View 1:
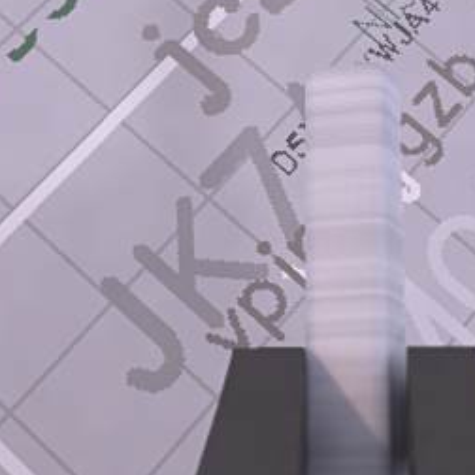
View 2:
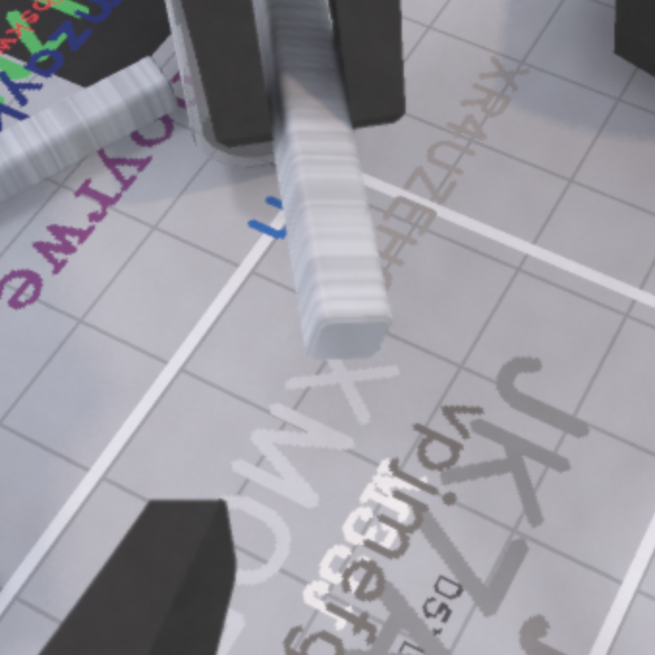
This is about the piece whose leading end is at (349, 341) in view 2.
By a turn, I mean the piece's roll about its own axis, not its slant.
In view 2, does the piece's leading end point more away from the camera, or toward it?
Toward

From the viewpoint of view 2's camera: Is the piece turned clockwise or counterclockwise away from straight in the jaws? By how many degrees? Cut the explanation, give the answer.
Clockwise, 16.6 degrees

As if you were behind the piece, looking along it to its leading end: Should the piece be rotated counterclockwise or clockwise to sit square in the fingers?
Clockwise

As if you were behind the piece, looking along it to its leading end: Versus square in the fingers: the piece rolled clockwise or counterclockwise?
Counterclockwise
